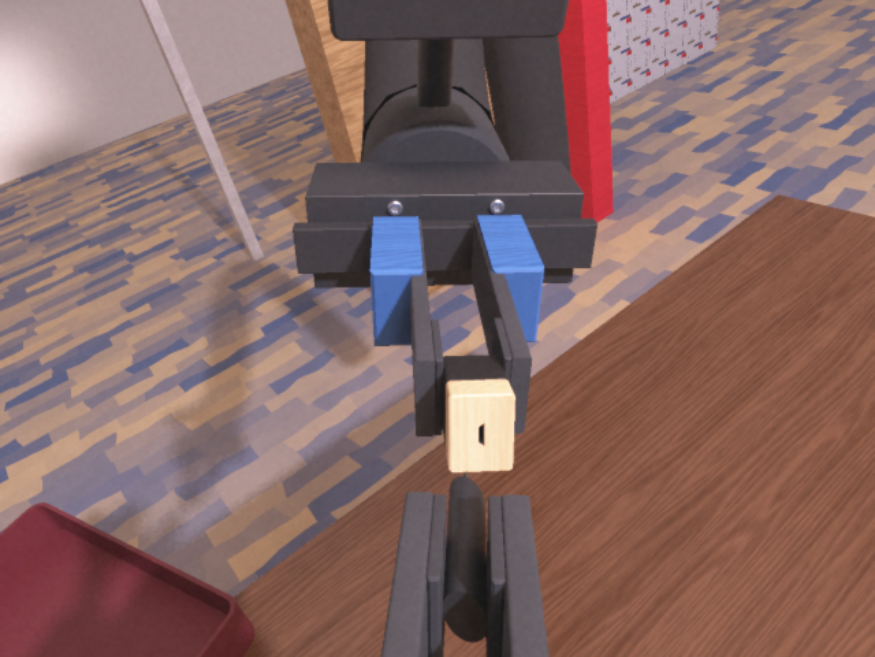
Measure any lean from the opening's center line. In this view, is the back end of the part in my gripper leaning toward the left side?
Yes
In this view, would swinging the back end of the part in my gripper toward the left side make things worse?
Yes
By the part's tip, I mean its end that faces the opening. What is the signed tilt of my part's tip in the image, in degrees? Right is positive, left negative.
8°
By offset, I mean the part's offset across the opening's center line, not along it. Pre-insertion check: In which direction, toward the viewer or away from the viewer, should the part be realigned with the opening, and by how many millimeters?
Toward the viewer, 2.5 mm
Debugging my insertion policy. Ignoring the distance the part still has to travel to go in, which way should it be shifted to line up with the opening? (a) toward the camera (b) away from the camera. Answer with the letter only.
a
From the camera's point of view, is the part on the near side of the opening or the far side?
The far side.
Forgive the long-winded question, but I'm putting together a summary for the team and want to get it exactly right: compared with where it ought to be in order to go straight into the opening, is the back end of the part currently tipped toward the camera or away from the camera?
Away
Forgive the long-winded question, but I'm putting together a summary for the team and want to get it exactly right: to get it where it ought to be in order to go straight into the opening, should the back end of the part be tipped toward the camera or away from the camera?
Toward
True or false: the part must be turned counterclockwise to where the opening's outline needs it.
False
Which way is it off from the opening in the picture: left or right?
Left
